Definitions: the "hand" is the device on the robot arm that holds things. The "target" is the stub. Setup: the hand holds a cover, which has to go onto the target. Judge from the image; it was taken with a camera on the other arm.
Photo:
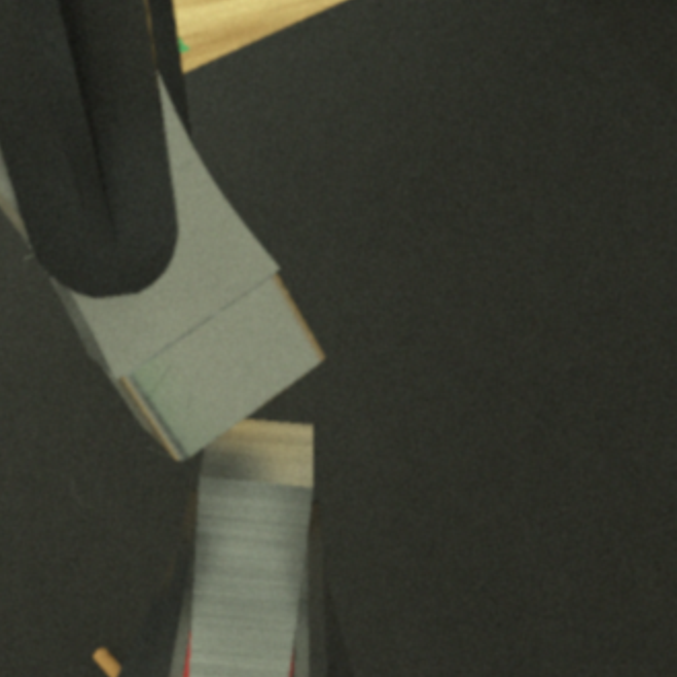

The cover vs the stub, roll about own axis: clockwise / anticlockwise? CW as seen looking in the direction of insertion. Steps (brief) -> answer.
Across its leading end, its midline runs from (158, 441) to (295, 345)
Matched to the stub, that would run from (156, 427) to (302, 356)
So it's rolled about 27° anticlockwise
Answer: Anticlockwise
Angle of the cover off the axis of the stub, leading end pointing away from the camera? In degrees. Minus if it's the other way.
-6
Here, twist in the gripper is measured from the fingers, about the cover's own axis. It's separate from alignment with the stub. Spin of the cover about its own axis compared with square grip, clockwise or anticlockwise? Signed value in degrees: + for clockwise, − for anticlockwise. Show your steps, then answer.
Across its leading end, its midline runs from (158, 441) to (295, 345)
Square in the fingers, that would run from (156, 428) to (302, 355)
So it's rolled about 26° anticlockwise
Answer: -26
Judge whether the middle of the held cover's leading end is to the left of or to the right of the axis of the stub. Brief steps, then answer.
Leading end at (227, 392), stub at (259, 449)
Gap along the axis ≈ 9.7 mm
Pushed straight on, it lands at (224, 445)
Its miss has a component of 35.0 px to the left
Scale that way ≈ 6.31 px/mm
Offset = 35.0 / 6.31 = 5.5 mm
Answer: Left
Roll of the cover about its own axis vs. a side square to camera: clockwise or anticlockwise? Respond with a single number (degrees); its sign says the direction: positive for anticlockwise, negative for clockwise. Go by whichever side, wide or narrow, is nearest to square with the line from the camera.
+9
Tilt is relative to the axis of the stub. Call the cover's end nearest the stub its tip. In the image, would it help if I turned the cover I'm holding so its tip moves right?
No
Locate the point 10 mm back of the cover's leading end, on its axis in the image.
(194, 339)
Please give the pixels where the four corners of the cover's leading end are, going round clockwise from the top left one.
(139, 422), (266, 334), (329, 358), (180, 465)
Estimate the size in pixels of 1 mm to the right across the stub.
6.3
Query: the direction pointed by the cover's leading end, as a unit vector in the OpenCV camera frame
[0.49, 0.81, 0.32]
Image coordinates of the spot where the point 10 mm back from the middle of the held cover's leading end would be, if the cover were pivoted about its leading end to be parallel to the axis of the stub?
(231, 334)
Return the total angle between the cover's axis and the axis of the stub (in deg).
34
